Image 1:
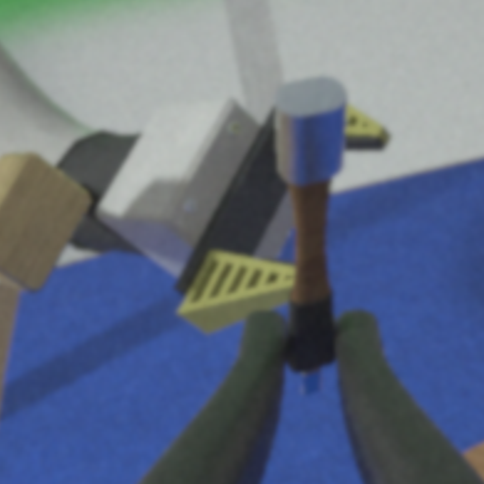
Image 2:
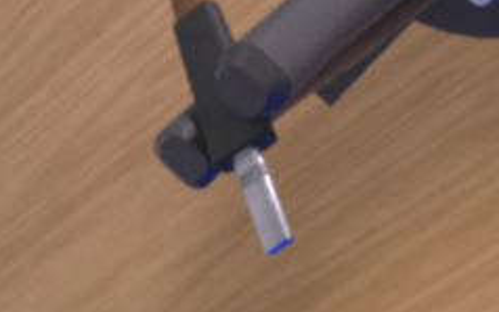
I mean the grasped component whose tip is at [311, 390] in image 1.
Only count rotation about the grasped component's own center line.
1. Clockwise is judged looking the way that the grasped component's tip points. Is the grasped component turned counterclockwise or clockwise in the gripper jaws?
counterclockwise

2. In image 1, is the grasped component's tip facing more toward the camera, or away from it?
away

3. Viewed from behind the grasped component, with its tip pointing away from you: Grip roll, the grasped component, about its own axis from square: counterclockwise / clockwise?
counterclockwise

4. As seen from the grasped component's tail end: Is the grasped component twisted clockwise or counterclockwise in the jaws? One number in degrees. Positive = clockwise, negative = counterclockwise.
-16

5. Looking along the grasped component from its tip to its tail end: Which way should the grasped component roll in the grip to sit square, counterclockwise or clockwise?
counterclockwise
